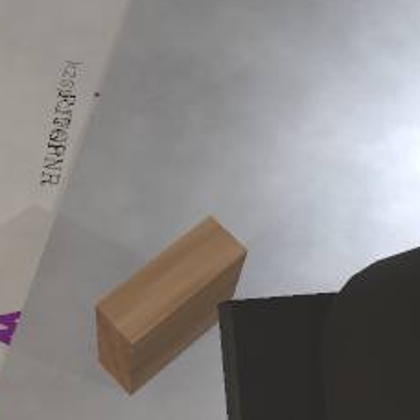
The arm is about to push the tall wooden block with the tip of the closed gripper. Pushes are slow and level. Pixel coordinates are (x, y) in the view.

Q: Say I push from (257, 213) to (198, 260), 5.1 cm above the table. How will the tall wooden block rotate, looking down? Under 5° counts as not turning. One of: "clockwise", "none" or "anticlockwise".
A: none
